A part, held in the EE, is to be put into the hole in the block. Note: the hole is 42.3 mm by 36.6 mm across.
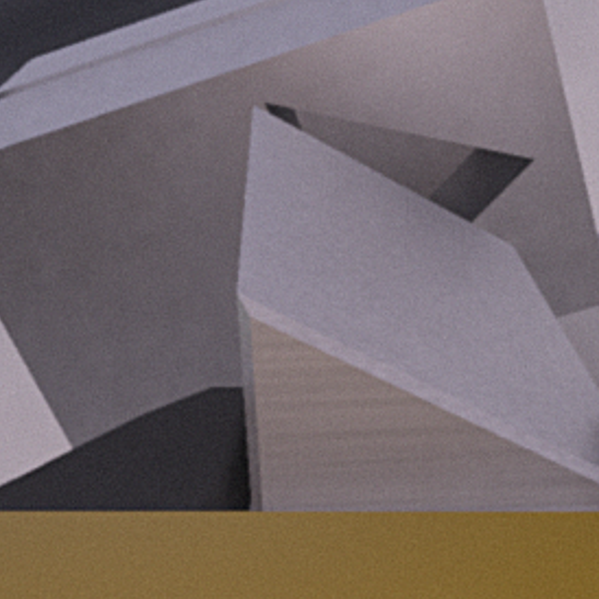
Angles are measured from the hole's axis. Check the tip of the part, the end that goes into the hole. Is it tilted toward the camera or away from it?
Away from it
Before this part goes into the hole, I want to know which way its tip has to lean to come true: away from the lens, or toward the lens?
Toward the lens
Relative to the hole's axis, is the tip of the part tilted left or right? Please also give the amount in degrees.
4 degrees left
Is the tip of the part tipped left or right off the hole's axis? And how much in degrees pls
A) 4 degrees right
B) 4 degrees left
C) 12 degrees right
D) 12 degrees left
B
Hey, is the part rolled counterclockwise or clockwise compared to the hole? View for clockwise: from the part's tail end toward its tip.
clockwise
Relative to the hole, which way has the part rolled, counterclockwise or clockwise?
clockwise
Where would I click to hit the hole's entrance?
(385, 206)
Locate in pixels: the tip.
(346, 249)
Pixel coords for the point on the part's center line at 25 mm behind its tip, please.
(358, 316)
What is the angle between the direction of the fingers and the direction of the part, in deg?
5
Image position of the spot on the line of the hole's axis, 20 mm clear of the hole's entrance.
(388, 255)
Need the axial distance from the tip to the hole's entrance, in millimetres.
18.7
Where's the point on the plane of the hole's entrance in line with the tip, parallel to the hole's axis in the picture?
(347, 203)
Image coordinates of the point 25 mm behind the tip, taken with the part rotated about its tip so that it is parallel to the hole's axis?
(345, 327)
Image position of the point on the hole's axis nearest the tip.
(388, 251)
